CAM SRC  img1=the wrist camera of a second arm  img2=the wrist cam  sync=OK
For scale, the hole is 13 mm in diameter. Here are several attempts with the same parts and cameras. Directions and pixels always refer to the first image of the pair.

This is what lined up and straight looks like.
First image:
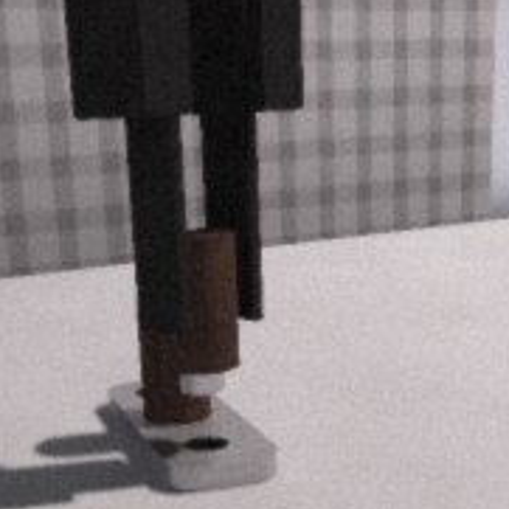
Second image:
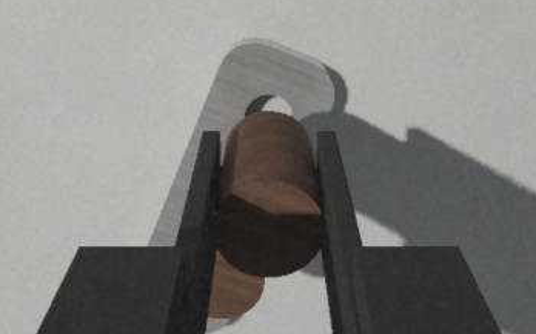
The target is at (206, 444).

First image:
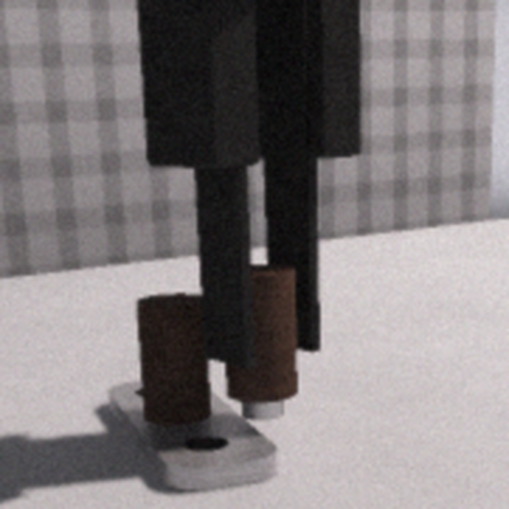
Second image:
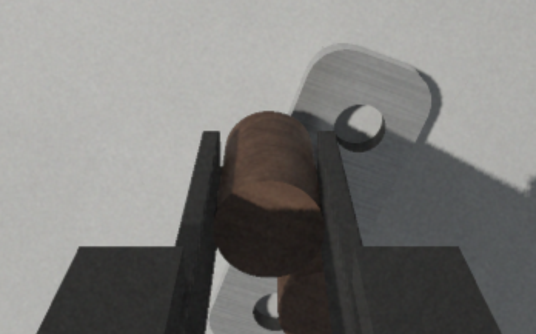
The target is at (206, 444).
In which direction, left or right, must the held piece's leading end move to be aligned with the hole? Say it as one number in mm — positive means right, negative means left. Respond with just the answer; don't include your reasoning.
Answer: -16.6
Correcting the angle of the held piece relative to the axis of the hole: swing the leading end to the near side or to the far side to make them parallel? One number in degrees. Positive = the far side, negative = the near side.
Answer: 0
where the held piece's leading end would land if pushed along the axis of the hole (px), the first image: (263, 424)

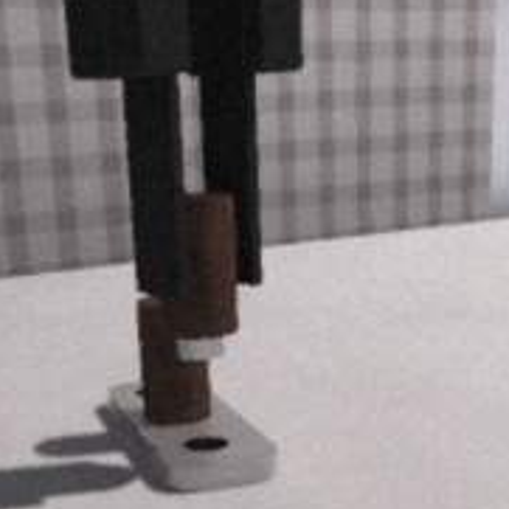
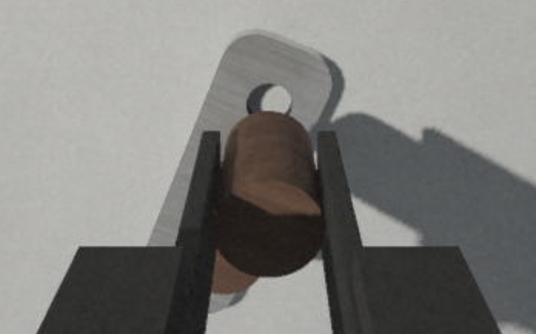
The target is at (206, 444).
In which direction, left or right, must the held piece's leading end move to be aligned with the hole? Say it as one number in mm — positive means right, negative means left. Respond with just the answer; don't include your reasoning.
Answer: -0.1
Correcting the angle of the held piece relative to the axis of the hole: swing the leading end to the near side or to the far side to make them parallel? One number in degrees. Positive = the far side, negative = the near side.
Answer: 0
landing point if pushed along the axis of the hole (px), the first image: (206, 443)

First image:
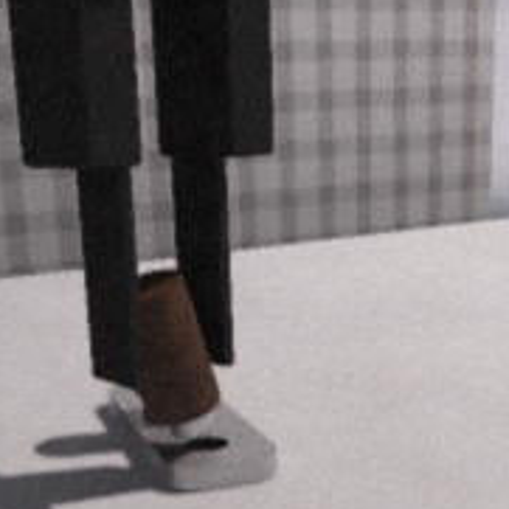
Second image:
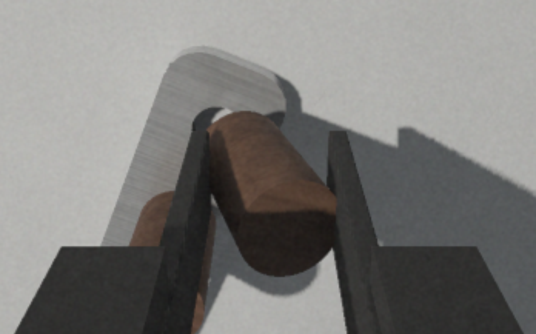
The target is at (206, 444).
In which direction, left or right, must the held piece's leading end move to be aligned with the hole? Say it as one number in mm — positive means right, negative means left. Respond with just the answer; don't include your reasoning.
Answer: 3.6
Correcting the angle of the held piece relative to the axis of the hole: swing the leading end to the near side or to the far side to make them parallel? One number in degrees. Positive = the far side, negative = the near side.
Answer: -10
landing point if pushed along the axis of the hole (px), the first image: (193, 447)
